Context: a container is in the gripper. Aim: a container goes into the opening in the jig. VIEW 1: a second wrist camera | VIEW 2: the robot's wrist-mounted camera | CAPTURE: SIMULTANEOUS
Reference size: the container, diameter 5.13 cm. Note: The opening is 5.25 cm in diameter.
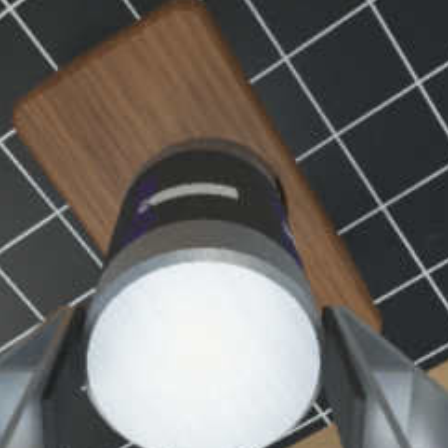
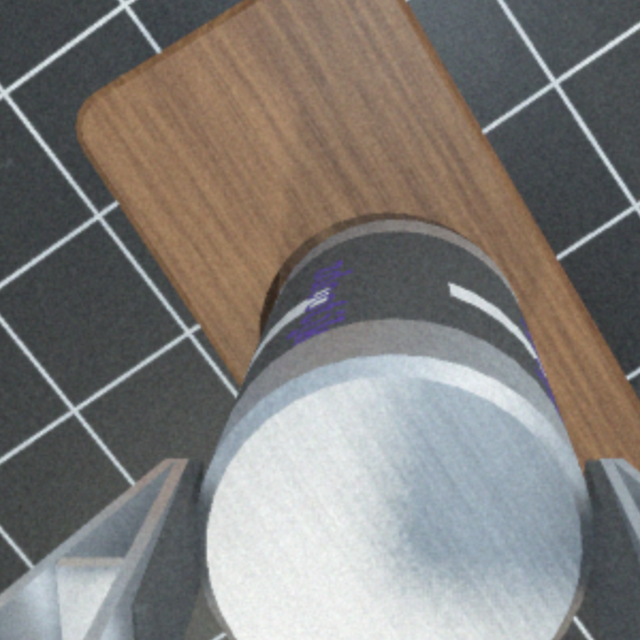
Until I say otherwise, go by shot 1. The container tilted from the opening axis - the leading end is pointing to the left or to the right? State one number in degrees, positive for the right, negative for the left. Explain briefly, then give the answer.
Leading end at (201, 214)
50 mm back along its center line: (202, 295)
If it were straight, that would be at (201, 297)
The difference has a component of 1.4 px to the right
At about 4.06 px/mm, that's 1.4 / 4.06 = 0.3 mm
Its rear end leans asin(0.3 / 50) = 0° that way
Answer: 0
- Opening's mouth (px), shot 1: (207, 214)
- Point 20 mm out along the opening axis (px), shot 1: (207, 242)
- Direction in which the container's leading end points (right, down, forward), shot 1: [-0.01, -0.29, 0.96]
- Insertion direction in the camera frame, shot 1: [0.00, -0.30, 0.95]
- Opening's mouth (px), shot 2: (388, 339)
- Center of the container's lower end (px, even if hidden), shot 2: (396, 341)
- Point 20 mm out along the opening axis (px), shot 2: (387, 375)
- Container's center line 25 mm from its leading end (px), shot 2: (395, 389)
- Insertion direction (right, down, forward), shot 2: [0.00, -0.20, 0.98]
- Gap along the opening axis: 0.4 mm
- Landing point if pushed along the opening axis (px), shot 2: (396, 340)
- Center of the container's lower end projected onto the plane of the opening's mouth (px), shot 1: (201, 214)
